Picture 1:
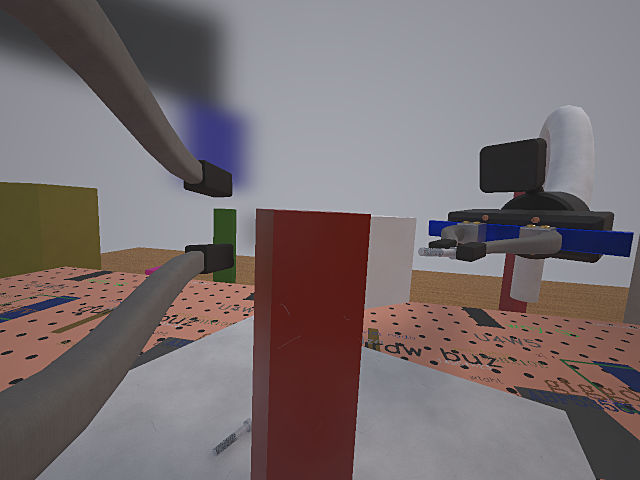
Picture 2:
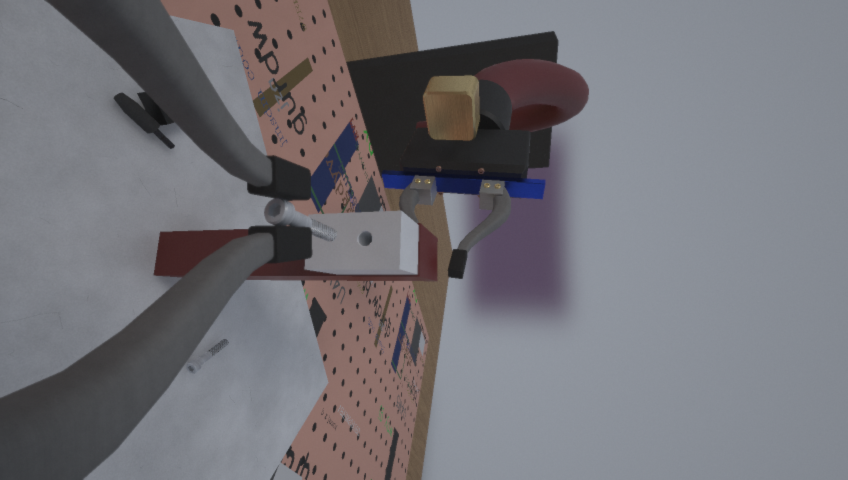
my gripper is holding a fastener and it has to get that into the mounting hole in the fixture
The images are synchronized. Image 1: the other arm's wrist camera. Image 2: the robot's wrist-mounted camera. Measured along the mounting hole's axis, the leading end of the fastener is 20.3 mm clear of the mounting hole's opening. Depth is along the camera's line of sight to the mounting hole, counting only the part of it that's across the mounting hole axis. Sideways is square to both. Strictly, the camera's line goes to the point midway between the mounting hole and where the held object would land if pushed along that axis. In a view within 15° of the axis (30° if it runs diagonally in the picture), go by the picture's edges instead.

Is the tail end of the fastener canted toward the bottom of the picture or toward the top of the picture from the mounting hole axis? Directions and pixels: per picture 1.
Down
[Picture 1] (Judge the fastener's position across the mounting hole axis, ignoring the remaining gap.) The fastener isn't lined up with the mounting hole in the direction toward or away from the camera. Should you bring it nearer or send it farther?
Nearer
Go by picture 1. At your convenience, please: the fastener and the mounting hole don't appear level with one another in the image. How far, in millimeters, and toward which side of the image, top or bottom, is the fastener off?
Toward the bottom, 3.6 mm
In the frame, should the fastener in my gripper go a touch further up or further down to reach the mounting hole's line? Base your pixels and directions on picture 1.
up
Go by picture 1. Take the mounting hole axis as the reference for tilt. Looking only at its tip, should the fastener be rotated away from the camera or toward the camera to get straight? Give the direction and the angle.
Toward the camera, 3°
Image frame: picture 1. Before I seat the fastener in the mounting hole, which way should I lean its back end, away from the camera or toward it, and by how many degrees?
Away from the camera, by 3 degrees.
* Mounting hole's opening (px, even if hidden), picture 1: [397, 245]
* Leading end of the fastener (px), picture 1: [421, 251]
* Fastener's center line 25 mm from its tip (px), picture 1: [452, 253]
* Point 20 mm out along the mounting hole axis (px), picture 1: [424, 245]
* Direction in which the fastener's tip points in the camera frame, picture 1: [-0.91, -0.05, -0.41]
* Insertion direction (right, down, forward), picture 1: [-0.89, 0.01, -0.46]
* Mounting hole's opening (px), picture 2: [364, 238]
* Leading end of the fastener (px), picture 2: [331, 235]
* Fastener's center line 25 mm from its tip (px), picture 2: [284, 214]
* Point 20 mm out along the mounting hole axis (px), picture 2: [342, 229]
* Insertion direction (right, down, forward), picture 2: [0.23, 0.17, 0.96]
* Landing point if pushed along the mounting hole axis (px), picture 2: [355, 244]
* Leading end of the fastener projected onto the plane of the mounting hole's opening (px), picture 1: [393, 253]
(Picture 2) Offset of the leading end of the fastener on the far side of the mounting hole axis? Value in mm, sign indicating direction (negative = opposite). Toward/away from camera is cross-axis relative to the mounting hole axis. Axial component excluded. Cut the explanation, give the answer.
3.0
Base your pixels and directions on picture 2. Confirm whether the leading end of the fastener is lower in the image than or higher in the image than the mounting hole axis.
Lower
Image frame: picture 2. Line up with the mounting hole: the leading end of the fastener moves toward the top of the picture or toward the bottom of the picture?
Up
